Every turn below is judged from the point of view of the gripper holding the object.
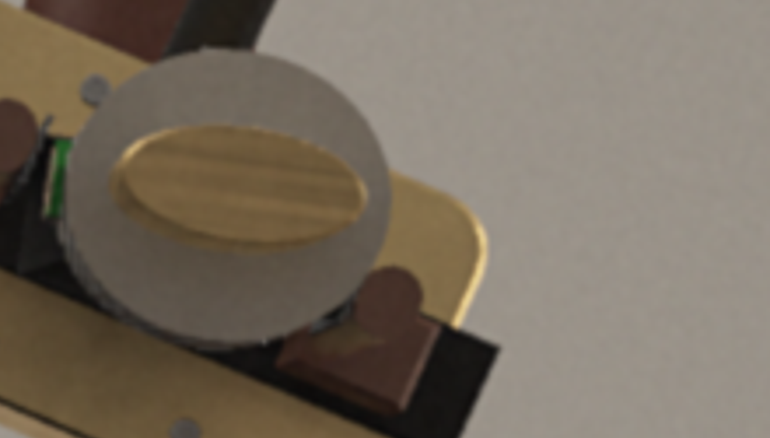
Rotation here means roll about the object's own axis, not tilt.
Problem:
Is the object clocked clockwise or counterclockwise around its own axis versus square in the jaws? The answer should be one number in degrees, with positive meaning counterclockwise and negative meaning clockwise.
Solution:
-15.7
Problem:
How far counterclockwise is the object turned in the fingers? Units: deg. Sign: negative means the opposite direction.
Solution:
-15.7
